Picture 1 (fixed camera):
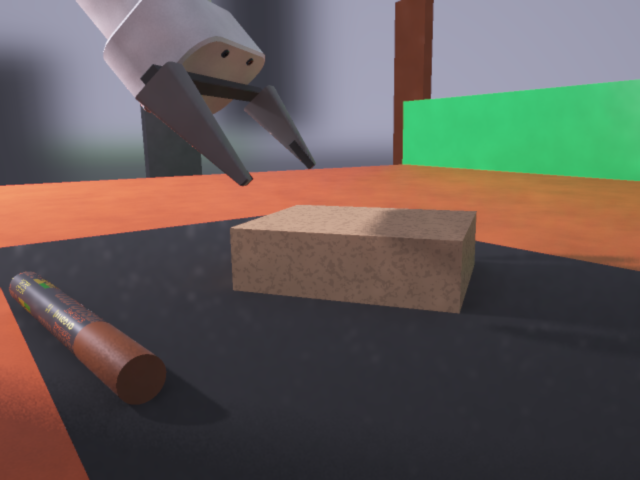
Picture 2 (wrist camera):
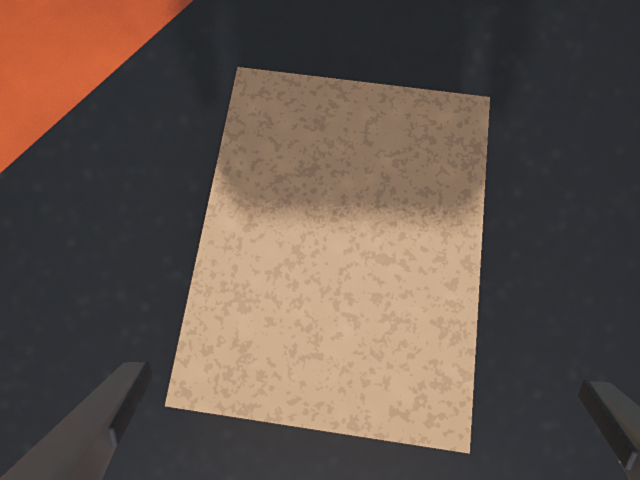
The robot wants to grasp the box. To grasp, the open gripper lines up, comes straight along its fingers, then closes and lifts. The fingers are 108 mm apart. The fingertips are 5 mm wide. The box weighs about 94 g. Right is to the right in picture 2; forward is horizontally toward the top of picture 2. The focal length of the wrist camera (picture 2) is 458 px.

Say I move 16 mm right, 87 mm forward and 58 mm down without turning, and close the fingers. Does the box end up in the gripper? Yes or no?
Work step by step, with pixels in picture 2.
Open fingertips: (258, 153) and (515, 161)
Their height above the table: 3 mm
Way in: a finger hits the box at (237, 191).
Answer: No
